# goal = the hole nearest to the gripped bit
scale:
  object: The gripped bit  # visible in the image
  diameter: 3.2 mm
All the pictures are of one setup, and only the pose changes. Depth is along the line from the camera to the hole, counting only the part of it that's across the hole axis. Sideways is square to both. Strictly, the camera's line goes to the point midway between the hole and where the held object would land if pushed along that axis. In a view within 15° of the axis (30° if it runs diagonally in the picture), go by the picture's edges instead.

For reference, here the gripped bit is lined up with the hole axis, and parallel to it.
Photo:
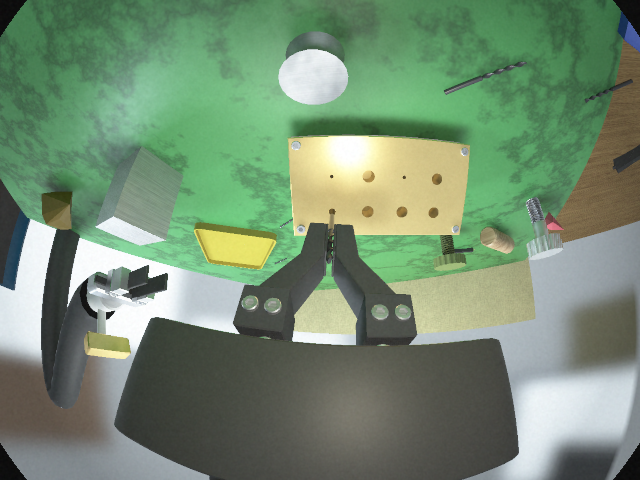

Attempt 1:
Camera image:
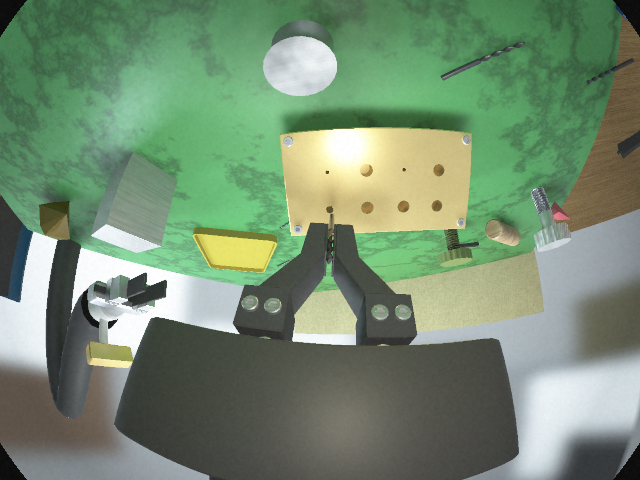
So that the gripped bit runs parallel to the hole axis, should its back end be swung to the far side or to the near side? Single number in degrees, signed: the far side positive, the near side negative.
0
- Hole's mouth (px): (329, 209)
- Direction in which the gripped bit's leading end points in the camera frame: [0.06, -0.40, 0.91]
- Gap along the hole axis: 1.4 mm

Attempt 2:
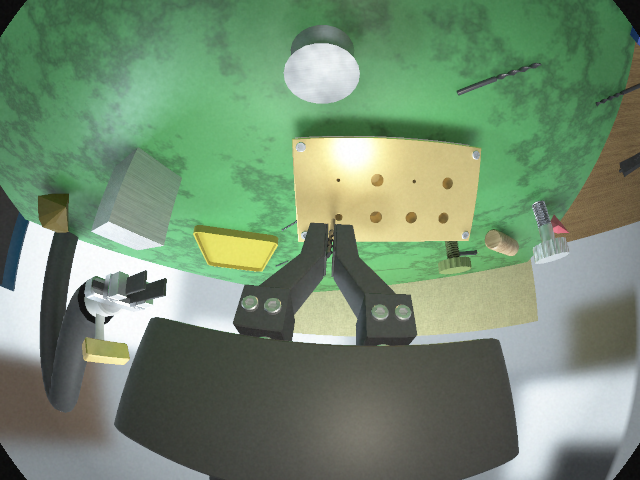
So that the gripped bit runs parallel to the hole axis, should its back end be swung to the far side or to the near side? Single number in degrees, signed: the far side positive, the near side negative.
6
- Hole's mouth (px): (338, 217)
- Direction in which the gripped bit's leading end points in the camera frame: [0.08, -0.31, 0.95]
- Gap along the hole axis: 0.3 mm

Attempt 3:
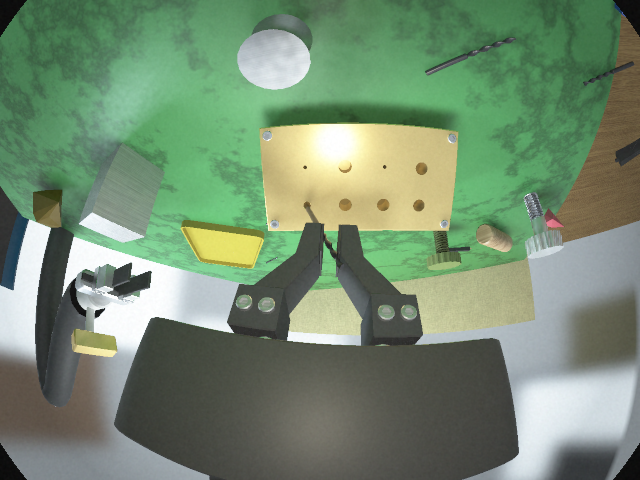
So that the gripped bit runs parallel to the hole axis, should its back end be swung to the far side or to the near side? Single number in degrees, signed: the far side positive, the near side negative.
-1
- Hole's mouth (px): (307, 205)
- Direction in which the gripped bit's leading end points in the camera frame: [-0.28, -0.52, 0.80]
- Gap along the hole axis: 1.7 mm

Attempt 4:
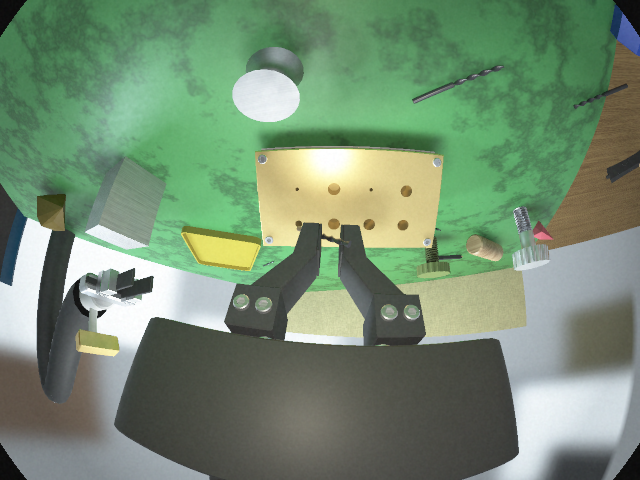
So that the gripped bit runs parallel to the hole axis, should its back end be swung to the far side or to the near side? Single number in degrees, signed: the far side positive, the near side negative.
25
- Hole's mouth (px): (298, 223)
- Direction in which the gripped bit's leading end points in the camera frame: [-0.43, -0.15, 0.89]
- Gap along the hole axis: 11.9 mm

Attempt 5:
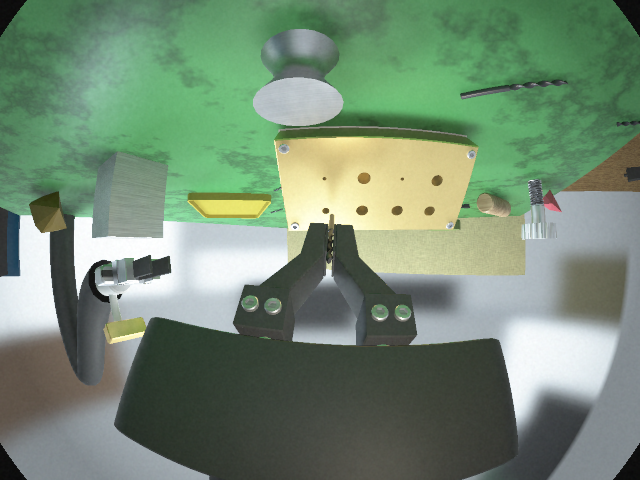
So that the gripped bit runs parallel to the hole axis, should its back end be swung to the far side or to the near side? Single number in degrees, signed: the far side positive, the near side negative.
19
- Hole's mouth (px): (325, 210)
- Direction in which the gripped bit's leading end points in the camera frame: [0.06, -0.40, 0.91]
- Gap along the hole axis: 6.3 mm

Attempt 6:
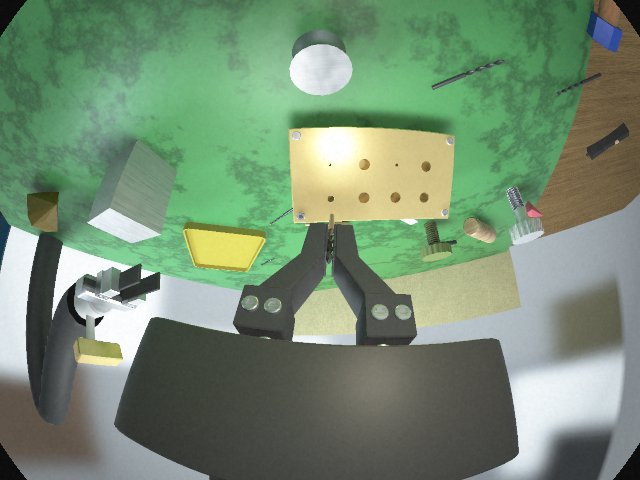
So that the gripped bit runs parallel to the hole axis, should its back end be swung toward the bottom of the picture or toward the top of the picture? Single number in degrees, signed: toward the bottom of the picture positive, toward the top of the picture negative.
-1
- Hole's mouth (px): (330, 198)
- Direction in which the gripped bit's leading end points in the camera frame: [0.06, -0.40, 0.91]
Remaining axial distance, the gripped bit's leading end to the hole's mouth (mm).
Unclear from nearly end-on: roughly 16 to 33 mm. A side view would settle it.

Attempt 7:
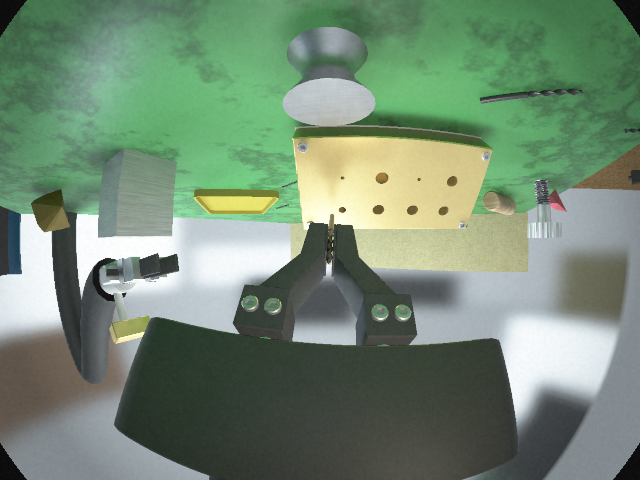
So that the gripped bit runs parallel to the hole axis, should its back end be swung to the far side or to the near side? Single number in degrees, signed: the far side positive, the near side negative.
20
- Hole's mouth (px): (342, 210)
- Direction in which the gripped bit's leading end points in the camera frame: [0.06, -0.40, 0.91]
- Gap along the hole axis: 6.3 mm
